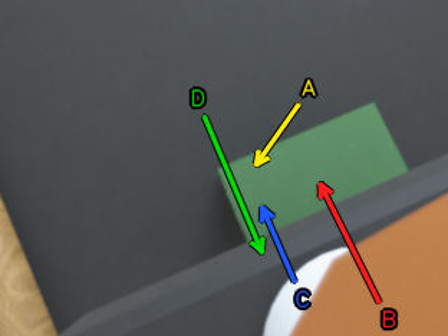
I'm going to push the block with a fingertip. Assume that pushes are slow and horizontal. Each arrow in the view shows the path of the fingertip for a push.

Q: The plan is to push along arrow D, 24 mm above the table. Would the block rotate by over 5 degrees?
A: Yes.
